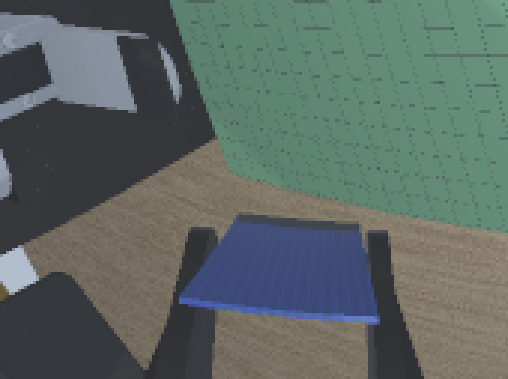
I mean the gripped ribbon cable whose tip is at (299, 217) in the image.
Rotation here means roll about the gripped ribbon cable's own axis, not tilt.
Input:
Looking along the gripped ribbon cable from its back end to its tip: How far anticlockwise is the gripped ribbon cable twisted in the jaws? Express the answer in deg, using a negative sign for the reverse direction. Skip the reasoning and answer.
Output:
-4.5

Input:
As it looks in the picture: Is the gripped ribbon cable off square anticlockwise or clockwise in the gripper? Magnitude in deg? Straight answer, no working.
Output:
4.5° clockwise

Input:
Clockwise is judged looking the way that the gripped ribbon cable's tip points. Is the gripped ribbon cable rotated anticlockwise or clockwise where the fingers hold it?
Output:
Clockwise
